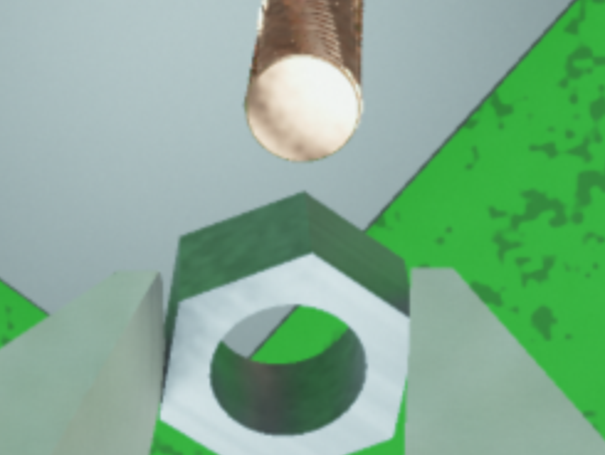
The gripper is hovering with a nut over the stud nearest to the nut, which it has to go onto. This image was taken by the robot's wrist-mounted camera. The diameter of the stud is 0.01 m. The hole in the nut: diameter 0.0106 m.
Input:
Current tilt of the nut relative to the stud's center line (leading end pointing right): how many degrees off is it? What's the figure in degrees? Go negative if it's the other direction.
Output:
-6
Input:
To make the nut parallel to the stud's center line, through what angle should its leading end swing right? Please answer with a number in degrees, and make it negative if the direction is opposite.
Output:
6
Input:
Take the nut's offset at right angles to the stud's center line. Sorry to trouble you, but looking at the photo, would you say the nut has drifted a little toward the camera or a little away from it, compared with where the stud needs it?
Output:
away
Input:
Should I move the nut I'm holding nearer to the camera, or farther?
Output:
I should move it nearer.
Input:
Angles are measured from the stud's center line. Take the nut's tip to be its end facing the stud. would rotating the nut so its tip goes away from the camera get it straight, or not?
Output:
yes
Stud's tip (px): (302, 109)
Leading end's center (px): (282, 301)
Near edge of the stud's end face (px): (308, 55)
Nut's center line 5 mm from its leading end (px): (285, 341)
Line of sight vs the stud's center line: 21°
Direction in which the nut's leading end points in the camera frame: [-0.13, -0.39, 0.91]
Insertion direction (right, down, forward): [-0.03, -0.28, 0.96]
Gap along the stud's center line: 24.4 mm
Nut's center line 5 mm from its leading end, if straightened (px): (278, 333)
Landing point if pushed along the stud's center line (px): (295, 170)
